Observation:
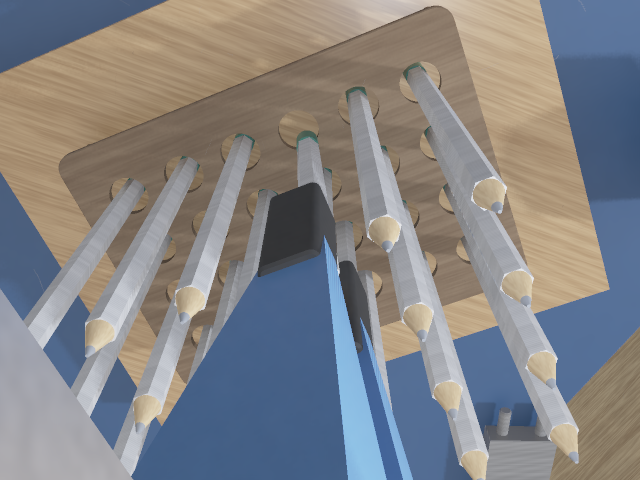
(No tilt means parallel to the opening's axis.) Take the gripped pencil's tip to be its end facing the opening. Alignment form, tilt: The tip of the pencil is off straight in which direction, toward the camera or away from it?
The tip is off straight by 6° away from the camera.

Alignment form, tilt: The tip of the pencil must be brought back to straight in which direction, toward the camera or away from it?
The tip must be brought back 6° toward the camera.

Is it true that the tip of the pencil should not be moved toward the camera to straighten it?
No

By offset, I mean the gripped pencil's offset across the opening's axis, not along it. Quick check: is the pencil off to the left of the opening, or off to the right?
It's off to the right.

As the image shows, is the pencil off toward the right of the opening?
Yes

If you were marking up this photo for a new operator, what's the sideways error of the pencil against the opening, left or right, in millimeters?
Right, 3.3 mm

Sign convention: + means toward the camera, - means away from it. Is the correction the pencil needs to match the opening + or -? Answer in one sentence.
The correction is +.

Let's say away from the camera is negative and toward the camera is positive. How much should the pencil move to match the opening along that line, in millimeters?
+3.4 mm

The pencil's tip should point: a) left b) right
b
